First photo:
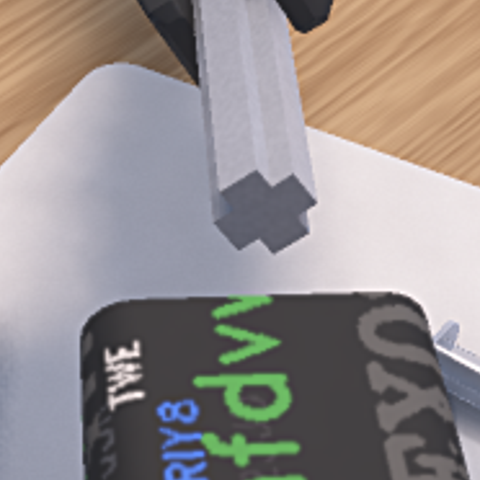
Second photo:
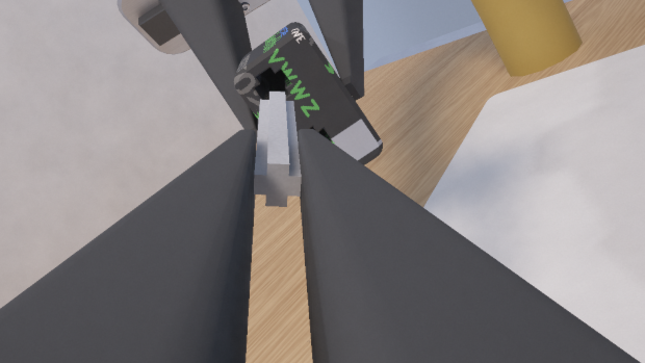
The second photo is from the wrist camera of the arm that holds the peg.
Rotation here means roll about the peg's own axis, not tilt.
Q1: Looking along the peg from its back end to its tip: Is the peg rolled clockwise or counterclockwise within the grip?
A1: Clockwise

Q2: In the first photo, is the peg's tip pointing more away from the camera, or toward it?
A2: Toward

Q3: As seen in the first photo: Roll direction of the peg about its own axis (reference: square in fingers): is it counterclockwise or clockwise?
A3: Counterclockwise
